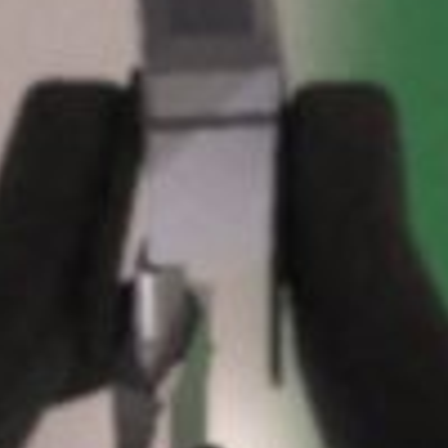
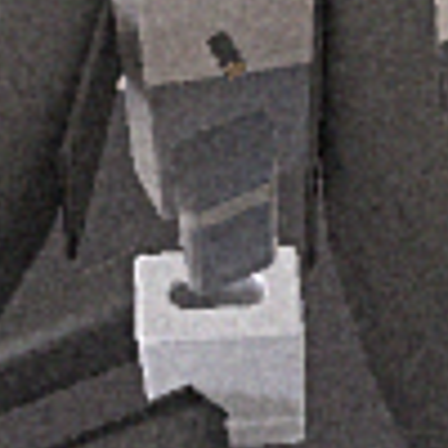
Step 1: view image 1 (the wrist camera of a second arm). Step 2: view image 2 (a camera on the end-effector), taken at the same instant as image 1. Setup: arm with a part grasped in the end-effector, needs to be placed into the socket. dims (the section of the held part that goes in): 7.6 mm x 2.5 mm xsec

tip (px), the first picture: [160, 236]
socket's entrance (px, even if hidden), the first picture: [201, 187]
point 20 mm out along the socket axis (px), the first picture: [197, 322]
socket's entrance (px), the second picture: [217, 291]
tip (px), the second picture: [232, 270]
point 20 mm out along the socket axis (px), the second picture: [206, 160]
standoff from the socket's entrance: 8 mm
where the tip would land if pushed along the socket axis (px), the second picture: [235, 320]
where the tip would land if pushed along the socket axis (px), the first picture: [159, 175]
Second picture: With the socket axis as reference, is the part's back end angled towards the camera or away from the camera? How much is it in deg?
0°
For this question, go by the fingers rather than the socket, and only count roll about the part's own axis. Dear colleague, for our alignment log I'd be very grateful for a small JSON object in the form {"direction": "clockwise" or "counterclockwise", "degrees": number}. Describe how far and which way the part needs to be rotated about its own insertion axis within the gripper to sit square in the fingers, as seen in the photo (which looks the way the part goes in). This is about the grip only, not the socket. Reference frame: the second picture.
{"direction": "clockwise", "degrees": 30}
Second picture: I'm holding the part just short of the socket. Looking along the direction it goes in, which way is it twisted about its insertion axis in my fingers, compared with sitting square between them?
Counterclockwise
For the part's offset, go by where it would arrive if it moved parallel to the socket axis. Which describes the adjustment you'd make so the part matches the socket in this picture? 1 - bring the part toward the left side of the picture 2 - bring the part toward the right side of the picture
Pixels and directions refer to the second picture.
1
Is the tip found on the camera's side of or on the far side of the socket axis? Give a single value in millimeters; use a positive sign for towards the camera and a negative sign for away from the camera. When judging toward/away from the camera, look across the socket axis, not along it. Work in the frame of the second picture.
3
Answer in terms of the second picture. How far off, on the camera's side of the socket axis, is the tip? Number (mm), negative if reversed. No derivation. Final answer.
3
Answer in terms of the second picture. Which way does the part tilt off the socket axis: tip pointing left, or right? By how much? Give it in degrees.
0°
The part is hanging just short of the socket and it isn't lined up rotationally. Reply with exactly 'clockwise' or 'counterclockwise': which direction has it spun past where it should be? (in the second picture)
counterclockwise
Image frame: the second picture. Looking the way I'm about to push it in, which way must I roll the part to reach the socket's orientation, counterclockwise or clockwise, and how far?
Clockwise, 23°.
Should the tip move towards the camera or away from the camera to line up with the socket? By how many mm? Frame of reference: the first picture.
towards, 1 mm
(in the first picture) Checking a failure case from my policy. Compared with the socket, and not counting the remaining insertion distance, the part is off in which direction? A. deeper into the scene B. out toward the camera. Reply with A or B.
A
